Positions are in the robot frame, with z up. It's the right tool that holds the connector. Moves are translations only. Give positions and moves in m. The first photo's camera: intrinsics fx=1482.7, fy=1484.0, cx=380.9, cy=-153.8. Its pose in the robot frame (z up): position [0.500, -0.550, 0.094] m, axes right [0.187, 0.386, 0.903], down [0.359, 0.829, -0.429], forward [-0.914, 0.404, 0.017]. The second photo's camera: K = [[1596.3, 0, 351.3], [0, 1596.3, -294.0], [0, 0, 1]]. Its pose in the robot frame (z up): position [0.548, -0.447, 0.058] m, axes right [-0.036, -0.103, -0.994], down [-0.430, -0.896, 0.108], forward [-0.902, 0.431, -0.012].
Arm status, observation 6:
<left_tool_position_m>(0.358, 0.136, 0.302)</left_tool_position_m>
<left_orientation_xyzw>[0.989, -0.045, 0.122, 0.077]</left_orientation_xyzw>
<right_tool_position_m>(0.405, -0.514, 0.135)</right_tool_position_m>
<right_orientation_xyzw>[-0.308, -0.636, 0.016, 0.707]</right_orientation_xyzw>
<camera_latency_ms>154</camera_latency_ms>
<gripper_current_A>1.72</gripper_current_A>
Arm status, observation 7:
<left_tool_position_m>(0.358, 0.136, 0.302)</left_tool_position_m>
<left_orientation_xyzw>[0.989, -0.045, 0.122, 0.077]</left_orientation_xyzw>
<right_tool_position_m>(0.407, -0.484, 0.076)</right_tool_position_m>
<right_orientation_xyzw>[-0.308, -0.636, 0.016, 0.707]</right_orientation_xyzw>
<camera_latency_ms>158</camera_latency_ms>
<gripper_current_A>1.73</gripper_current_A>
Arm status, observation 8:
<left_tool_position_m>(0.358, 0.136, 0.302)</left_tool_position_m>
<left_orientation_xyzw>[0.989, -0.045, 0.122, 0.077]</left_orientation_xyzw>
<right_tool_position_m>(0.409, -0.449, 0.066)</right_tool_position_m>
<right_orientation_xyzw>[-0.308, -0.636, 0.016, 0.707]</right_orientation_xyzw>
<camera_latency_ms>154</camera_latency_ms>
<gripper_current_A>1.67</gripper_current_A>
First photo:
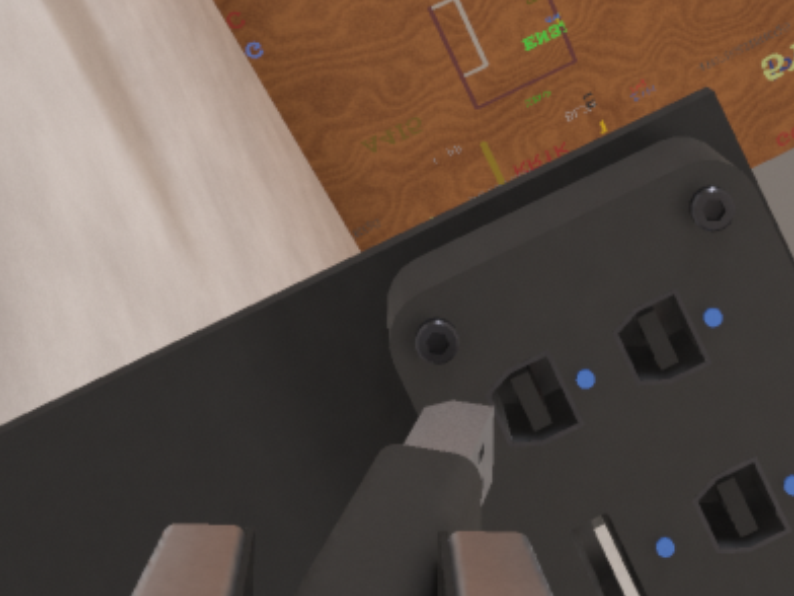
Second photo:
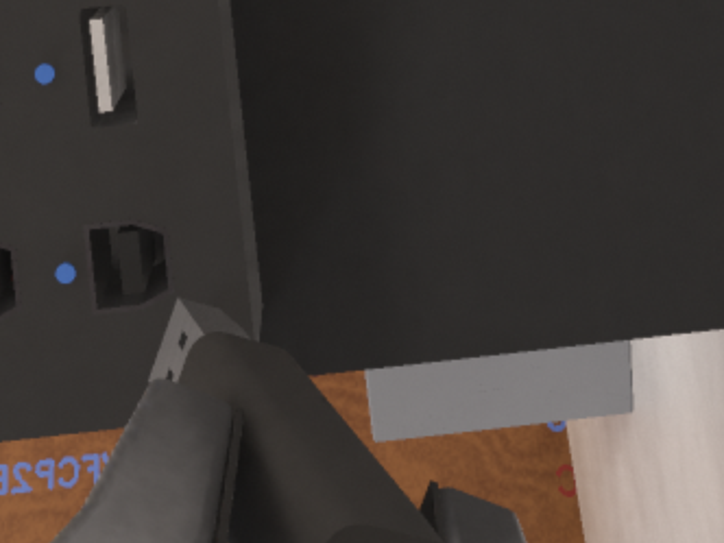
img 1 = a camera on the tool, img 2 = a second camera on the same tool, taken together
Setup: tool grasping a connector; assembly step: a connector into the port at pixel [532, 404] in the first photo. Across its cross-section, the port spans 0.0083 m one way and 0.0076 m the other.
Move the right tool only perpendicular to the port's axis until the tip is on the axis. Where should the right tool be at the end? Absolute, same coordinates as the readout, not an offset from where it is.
(0.411, -0.445, 0.074)

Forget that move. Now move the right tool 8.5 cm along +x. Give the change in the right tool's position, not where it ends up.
(0.085, 0.000, 0.000)
